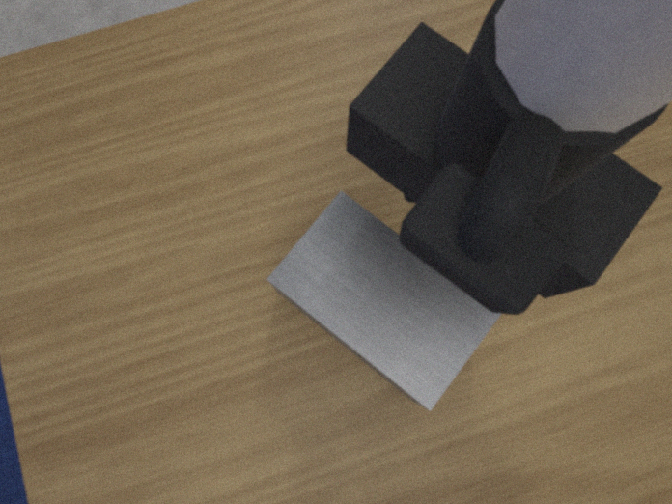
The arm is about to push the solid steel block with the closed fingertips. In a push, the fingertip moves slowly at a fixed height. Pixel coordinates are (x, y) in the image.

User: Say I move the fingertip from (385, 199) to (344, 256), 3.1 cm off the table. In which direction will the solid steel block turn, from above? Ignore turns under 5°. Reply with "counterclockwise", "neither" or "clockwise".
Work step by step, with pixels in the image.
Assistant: In the image, it goes mostly down.
The center of mass is at (378, 301).
The push's line passes left of the center of mass.
Pushing down, left of the center of mass, turns it counterclockwise.
Answer: counterclockwise
